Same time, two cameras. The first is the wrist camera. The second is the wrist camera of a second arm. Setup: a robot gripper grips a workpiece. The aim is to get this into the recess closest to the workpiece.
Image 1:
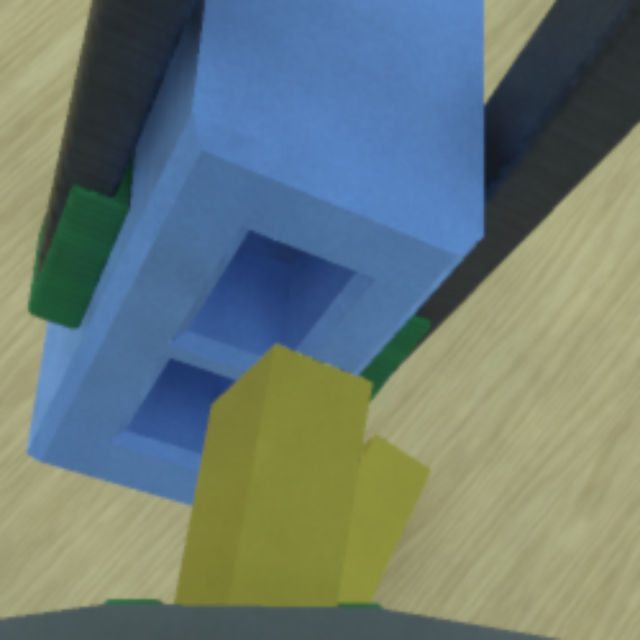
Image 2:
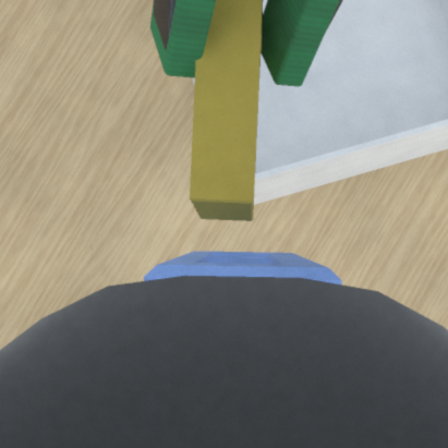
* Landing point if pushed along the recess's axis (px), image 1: x=293, y=321
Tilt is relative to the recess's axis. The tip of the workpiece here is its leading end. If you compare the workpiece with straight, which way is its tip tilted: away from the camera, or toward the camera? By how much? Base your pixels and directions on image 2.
Toward the camera, 10 degrees
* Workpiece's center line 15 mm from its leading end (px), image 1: x=269, y=500
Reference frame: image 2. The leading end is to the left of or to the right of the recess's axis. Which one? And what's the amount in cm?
Left, 0.37 cm
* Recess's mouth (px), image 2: x=239, y=260
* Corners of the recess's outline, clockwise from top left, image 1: x=248, y=241, x=356, y=283, x=283, y=375, x=185, y=341
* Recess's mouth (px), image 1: x=267, y=313
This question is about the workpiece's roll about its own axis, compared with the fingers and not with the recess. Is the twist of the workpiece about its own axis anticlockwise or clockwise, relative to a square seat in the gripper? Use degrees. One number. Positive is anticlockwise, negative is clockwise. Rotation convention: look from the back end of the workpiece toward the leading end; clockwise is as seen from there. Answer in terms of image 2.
-24
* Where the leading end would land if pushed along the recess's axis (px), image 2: x=223, y=259
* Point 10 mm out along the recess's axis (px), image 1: x=261, y=377
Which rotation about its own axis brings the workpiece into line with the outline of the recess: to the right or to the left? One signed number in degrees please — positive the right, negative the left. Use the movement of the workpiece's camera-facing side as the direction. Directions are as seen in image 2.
2
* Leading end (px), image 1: x=288, y=391
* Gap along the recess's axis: 1.10 cm
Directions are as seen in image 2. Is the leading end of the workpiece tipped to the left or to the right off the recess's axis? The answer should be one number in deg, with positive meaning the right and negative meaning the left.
-2
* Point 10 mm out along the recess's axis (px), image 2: x=239, y=216
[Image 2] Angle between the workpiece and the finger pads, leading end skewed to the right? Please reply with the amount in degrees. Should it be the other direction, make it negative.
-9
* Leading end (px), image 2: x=224, y=212
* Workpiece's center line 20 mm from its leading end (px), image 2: x=228, y=125
